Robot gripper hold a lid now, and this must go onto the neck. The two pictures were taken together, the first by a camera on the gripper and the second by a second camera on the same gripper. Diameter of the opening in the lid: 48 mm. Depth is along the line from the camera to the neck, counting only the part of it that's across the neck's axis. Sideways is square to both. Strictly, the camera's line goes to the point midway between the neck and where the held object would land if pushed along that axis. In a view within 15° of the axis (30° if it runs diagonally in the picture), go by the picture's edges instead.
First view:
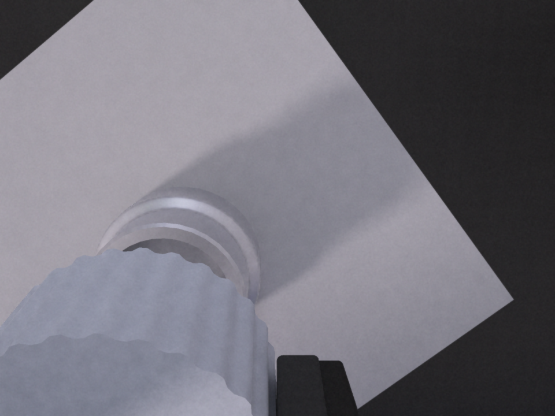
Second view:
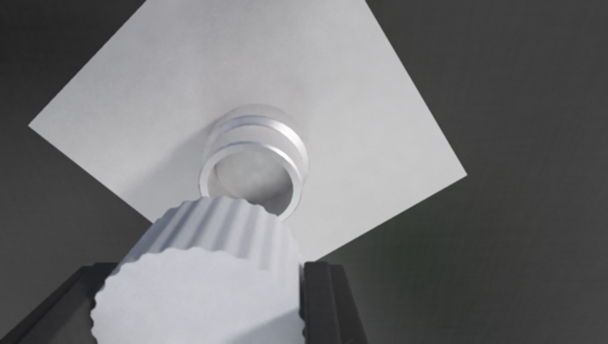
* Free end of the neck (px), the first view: (164, 303)
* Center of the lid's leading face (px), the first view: (143, 367)
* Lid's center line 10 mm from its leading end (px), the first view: (132, 402)
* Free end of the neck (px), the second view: (250, 189)
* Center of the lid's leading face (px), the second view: (223, 267)
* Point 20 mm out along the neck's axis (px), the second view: (244, 217)
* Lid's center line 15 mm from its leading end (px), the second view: (212, 300)
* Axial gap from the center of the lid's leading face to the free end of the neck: 42.6 mm
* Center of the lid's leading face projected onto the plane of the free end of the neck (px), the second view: (242, 196)
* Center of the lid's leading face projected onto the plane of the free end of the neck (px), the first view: (177, 291)
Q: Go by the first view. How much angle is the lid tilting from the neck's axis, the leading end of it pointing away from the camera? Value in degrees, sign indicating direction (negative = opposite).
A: -8
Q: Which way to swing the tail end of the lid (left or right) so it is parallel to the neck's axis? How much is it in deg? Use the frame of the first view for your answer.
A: 4 deg left
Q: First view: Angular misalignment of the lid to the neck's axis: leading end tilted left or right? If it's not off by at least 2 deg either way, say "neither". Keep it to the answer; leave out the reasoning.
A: Left
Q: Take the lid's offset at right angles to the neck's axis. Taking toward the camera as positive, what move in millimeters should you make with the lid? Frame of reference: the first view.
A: -4.7 mm
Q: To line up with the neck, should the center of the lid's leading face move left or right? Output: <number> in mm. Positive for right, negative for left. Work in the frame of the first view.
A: -1.9
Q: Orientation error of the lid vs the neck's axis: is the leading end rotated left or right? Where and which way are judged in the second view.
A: Right
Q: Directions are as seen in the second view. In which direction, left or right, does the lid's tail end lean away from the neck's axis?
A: Left
